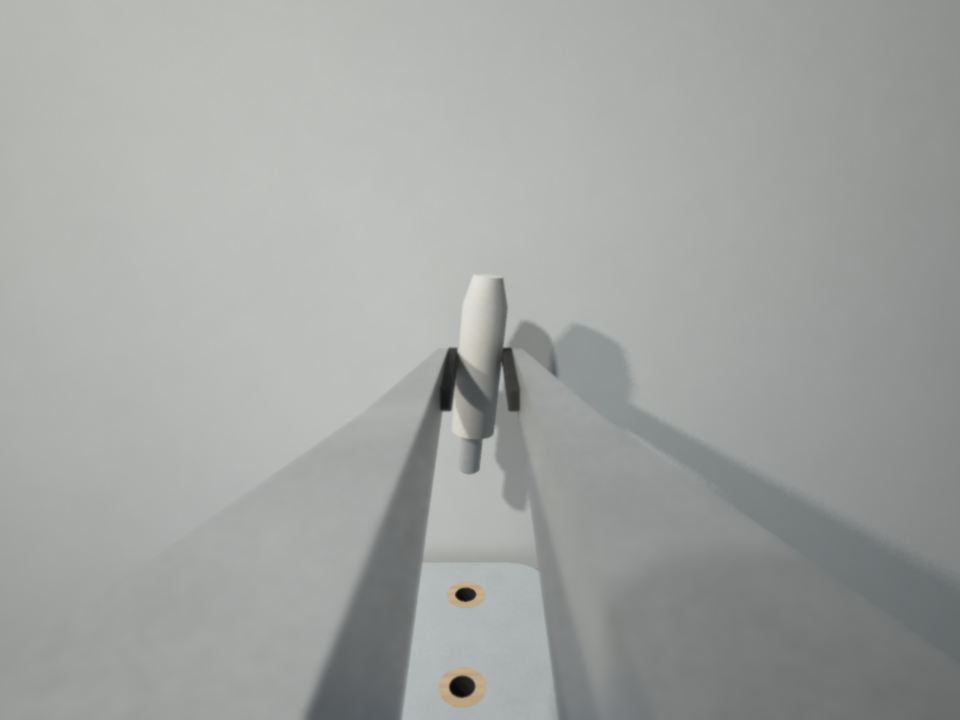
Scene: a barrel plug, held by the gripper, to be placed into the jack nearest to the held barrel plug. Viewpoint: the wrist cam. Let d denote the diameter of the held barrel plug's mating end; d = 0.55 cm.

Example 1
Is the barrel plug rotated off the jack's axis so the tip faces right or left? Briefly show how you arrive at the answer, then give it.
Tip at (468,470)
30 mm back along its center line: (480,357)
If it were straight, that would be at (467,356)
The difference has a component of 12.2 px right
At about 4.17 px/mm, that's 12.2 / 4.17 = 2.9 mm
Its rear end leans asin(2.9 / 30) = 6° that way, so its tip points left
=> left
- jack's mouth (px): (465,594)
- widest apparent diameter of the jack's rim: 21 px
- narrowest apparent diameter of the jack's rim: 14 px
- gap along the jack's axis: 36.8 mm
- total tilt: 6°
